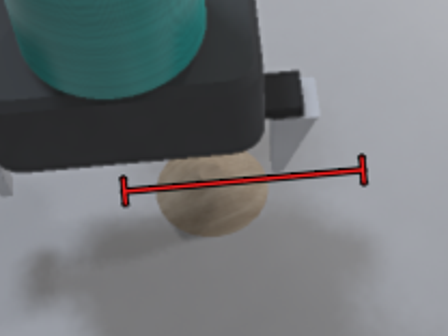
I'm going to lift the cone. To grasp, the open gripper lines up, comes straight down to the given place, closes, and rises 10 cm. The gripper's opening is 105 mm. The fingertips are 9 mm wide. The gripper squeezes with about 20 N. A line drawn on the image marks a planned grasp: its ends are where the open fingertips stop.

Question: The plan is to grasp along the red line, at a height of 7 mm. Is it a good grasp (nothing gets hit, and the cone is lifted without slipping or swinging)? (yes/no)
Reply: no
